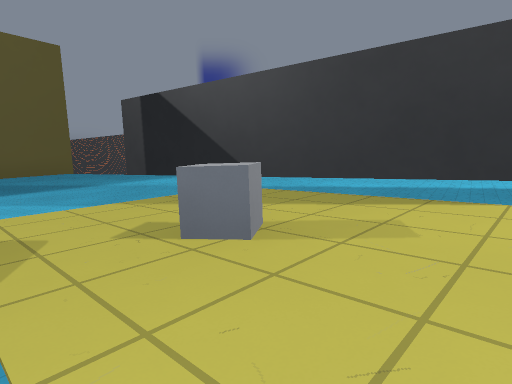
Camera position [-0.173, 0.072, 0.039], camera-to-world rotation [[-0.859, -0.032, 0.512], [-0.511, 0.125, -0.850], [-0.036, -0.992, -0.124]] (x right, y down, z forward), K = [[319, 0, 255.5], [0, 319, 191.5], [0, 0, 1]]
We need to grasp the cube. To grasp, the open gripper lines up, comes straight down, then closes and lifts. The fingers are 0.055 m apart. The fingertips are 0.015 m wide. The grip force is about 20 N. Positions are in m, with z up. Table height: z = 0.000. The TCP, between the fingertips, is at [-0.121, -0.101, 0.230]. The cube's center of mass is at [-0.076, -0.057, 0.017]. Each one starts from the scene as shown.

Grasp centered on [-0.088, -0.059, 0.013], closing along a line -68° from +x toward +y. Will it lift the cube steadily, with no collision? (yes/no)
yes

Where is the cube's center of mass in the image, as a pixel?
[223, 197]

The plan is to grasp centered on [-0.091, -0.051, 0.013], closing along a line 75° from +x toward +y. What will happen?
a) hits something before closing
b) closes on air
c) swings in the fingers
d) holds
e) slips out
e

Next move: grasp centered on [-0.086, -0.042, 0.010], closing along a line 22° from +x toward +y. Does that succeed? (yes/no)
yes
